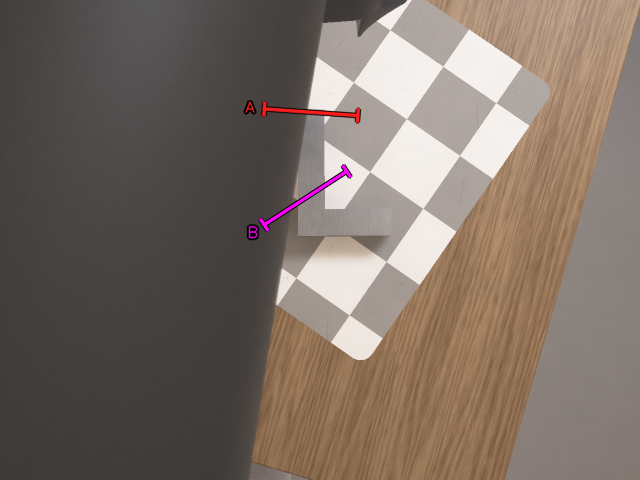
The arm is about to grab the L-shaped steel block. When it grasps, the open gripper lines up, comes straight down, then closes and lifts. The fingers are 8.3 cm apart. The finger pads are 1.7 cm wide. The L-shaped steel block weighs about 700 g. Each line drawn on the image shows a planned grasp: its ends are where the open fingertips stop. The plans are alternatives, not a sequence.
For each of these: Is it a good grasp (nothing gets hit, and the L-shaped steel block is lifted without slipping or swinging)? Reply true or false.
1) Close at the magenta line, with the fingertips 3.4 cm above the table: false
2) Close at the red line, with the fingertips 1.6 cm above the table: false
